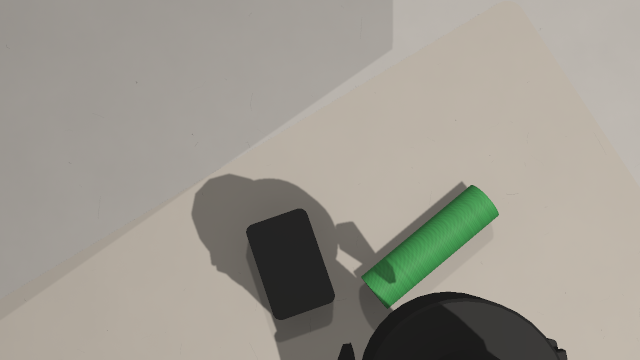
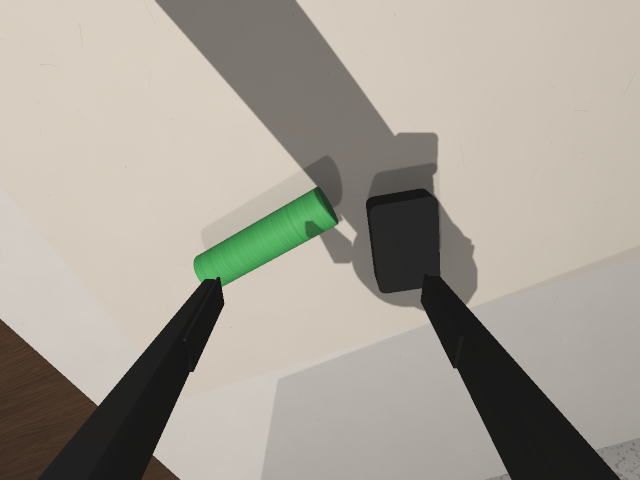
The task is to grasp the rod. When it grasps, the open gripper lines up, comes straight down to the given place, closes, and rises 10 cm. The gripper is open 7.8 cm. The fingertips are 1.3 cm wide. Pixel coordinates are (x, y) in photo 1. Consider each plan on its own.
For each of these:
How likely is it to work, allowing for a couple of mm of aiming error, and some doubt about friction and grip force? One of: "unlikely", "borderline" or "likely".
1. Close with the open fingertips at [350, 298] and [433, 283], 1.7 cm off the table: unlikely
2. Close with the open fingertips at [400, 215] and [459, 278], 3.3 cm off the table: unlikely
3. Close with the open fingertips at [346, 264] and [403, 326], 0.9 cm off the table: likely
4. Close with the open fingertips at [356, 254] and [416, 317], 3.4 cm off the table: unlikely
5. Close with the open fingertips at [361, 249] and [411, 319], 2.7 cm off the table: borderline
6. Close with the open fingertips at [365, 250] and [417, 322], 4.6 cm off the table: unlikely
